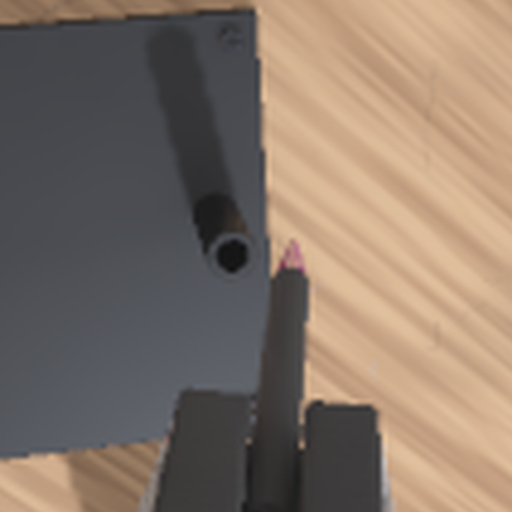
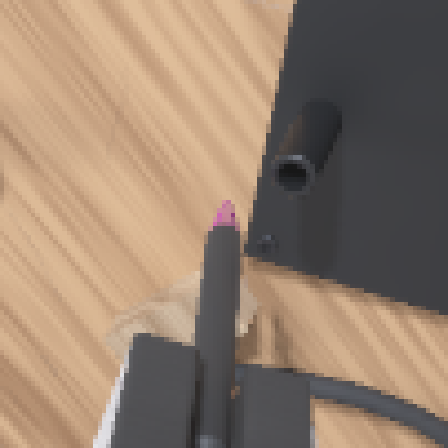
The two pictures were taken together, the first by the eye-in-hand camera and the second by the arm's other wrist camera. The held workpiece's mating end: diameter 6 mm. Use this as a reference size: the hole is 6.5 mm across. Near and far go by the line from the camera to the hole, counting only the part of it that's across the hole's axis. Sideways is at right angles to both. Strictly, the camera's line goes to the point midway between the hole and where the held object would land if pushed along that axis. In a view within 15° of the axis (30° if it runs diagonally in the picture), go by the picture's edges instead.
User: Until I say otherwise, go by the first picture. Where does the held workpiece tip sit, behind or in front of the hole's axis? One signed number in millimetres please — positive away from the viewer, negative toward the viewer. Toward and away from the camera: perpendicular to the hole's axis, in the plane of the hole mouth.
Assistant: -0.2
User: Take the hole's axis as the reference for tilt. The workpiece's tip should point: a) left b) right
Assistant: a
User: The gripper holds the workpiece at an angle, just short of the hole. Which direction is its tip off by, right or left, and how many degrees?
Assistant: Right, 15 degrees
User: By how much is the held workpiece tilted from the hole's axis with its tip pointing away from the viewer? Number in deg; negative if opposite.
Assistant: -2
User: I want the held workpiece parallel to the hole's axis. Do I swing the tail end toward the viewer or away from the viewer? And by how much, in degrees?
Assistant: 2° toward
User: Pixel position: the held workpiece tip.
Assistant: [294, 241]
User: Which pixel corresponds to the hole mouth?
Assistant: [232, 256]
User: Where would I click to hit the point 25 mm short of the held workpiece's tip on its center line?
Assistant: [287, 308]
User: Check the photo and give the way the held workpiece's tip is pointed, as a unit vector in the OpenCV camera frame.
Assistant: [0.04, -0.46, 0.89]
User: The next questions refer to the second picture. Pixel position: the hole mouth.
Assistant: [292, 177]
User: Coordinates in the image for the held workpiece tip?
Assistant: [227, 201]
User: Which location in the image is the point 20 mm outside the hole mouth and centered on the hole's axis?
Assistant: [267, 227]
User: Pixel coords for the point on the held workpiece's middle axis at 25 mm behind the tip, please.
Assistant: [222, 261]
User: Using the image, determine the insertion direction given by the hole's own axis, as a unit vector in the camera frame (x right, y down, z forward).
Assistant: [0.27, -0.52, 0.81]
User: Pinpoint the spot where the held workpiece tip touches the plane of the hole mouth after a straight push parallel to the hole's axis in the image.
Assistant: [239, 181]
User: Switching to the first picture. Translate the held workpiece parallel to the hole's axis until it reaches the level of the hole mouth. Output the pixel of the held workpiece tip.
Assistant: [286, 227]
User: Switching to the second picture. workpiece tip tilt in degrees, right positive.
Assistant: -11
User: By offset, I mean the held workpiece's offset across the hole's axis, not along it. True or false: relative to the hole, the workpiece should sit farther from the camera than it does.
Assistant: False
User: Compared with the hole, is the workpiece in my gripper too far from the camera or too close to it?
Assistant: It's too far from the camera.
